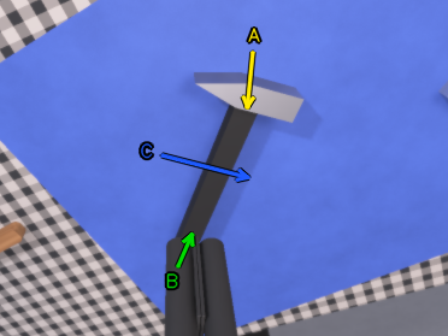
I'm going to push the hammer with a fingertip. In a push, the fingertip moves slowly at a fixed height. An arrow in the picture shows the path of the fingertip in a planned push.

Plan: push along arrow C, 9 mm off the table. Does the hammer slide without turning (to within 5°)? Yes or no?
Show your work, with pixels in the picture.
The push goes from [162, 155] to [247, 177].
In the picture, it goes mostly right.
The center of mass is at [248, 106].
The push's line passes below the center of mass.
Pushing right, below the center of mass, turns it counterclockwise.
Answer: No
